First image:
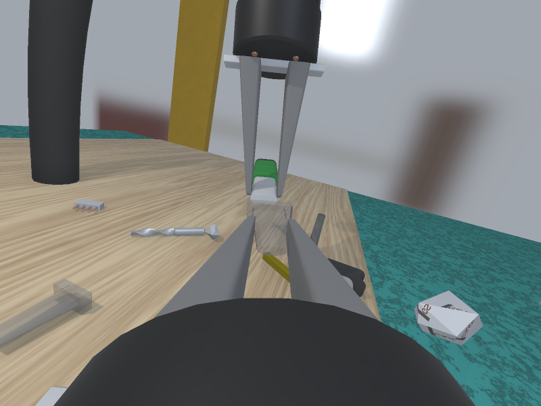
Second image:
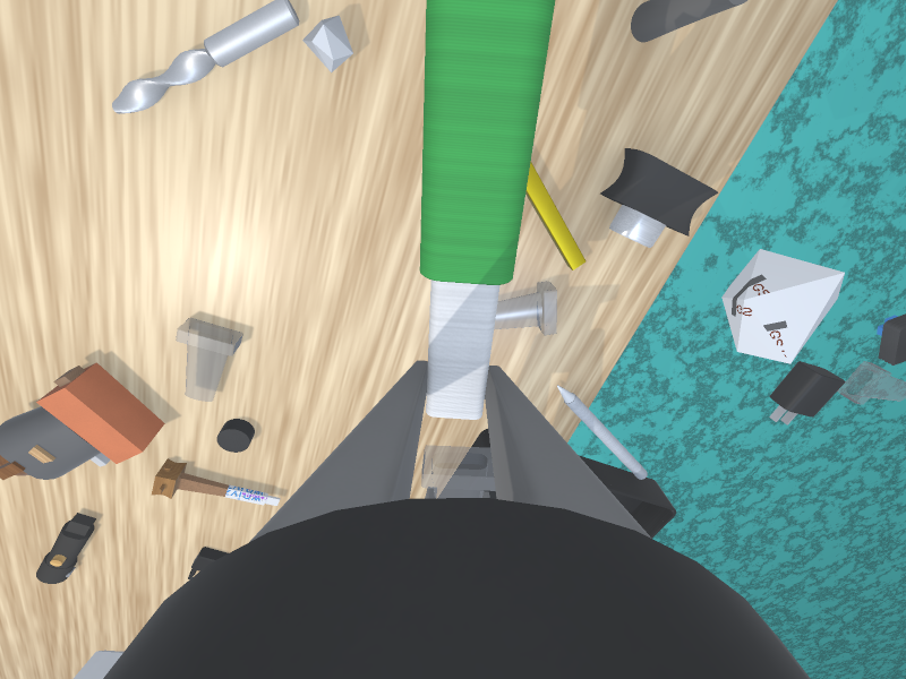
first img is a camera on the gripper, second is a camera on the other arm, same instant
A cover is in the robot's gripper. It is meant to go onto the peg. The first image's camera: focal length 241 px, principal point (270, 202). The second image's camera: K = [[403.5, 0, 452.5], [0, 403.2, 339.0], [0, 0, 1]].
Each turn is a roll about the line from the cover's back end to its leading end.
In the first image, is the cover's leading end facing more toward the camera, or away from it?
Away
